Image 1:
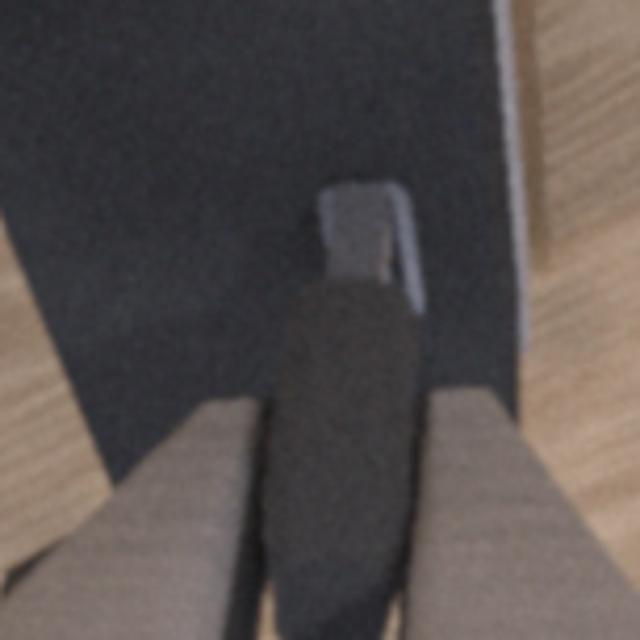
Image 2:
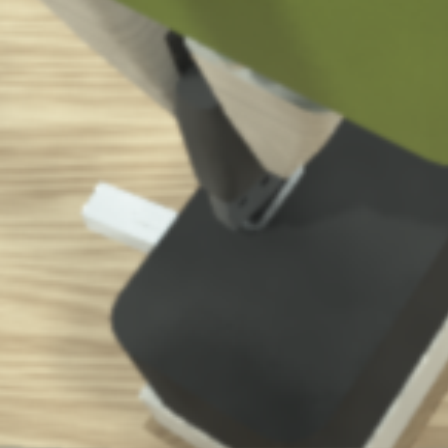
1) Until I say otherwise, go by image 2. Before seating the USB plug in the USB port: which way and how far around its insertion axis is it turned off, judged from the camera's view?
clockwise 9.0°

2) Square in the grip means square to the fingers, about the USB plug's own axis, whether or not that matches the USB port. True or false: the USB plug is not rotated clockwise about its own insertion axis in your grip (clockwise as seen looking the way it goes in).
False

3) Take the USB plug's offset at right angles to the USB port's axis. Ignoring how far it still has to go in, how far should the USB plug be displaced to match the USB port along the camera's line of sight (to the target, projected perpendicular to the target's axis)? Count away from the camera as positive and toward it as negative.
+2.5 mm

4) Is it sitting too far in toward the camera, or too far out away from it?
Too far in toward the camera

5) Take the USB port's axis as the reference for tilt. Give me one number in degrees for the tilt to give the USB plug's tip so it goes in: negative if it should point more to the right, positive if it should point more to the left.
-1.7°

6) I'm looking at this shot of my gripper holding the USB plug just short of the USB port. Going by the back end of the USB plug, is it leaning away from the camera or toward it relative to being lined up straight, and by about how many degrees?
Away from the camera, 2.0°

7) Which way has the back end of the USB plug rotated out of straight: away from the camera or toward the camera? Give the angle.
Away from the camera, 2.0°

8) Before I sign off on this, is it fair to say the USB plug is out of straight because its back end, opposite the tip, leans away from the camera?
Yes

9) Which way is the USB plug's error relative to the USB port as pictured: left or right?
Left

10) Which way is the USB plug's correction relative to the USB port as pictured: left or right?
Right

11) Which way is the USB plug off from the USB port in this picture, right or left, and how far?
Left, 3.0 mm
